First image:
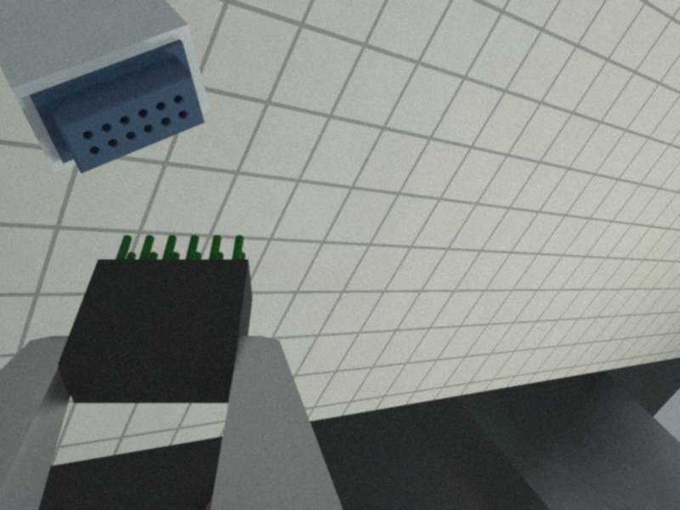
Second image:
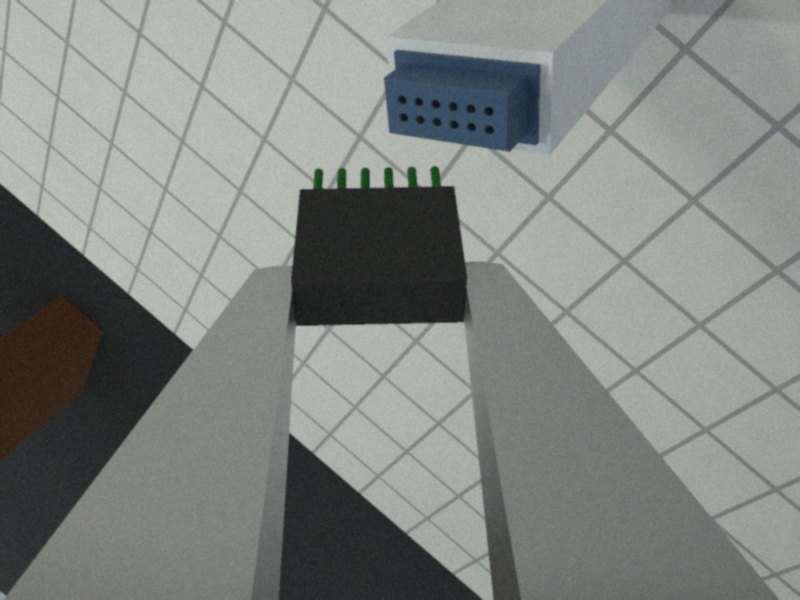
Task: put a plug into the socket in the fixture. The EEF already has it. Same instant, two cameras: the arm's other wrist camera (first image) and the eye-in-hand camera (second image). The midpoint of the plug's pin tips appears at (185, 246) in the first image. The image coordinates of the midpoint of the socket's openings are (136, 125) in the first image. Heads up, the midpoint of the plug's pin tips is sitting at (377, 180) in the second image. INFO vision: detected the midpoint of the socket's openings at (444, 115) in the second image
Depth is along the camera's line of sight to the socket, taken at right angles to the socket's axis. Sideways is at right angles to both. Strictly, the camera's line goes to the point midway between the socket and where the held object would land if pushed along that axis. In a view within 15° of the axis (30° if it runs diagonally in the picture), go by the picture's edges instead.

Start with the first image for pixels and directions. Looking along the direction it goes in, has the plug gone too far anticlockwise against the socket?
No

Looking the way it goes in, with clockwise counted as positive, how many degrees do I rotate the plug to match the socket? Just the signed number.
-7

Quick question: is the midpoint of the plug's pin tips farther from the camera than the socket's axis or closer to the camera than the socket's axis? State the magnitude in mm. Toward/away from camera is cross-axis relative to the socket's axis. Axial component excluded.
2.1 mm farther

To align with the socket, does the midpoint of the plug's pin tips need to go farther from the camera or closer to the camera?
Closer

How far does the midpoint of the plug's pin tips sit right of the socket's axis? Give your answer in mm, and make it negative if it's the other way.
-4.3

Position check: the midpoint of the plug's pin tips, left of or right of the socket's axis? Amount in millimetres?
4.3 mm left

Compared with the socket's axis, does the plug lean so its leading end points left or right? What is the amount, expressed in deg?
28° right

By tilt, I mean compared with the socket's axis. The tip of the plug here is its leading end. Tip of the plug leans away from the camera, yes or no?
Yes
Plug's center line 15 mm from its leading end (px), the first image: (168, 315)
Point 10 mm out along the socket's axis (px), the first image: (156, 153)
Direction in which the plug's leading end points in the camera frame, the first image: [0.00, -0.66, 0.75]
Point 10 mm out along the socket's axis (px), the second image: (419, 137)
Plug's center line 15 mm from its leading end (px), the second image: (378, 242)
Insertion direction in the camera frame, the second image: [0.49, -0.55, 0.68]
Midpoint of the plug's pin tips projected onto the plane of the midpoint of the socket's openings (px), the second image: (463, 102)
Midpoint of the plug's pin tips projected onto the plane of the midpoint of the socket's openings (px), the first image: (121, 145)

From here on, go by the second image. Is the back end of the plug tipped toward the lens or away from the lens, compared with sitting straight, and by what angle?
Toward the lens, 18°

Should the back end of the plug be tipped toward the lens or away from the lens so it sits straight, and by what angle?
Away from the lens, 18°

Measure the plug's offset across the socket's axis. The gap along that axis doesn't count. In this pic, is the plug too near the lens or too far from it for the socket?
Too near
